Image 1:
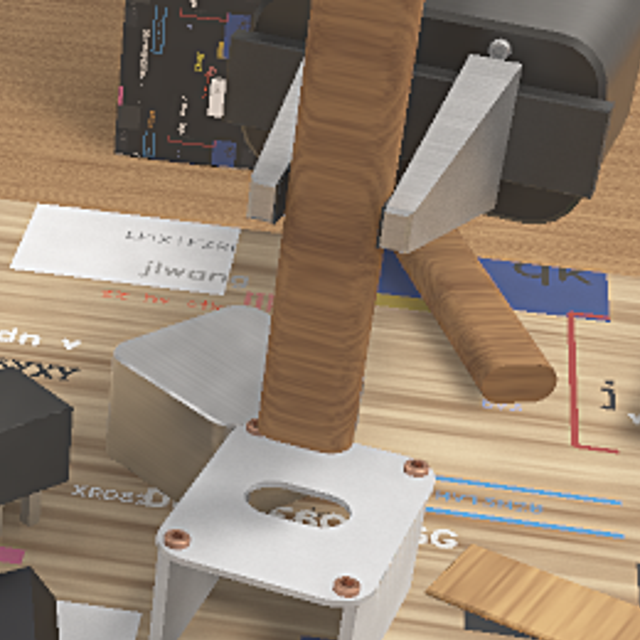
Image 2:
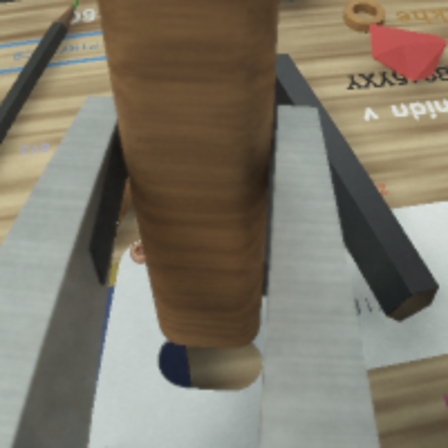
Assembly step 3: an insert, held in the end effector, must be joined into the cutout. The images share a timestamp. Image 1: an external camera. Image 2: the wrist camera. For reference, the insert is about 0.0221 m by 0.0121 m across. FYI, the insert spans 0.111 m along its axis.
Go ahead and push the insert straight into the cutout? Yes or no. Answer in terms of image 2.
Yes. It's lined up and straight, so push it straight in.

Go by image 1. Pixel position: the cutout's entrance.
[297, 503]

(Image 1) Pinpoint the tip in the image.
[304, 434]

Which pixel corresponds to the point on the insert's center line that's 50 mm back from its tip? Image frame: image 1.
[334, 229]

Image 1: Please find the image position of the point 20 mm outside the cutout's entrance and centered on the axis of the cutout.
[308, 429]

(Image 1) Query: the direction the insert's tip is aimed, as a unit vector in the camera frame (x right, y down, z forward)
[-0.04, 0.80, 0.60]

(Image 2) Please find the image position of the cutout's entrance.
[209, 360]

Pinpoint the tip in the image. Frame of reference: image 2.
[209, 321]

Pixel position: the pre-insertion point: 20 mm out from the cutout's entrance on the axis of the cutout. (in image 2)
[206, 323]

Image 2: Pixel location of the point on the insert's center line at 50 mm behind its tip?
[198, 179]

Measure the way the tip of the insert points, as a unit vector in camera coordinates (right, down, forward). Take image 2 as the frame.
[-0.02, 0.62, 0.78]

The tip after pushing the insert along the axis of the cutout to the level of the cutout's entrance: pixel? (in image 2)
[212, 356]

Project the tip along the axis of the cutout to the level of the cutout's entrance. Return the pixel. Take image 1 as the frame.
[294, 505]
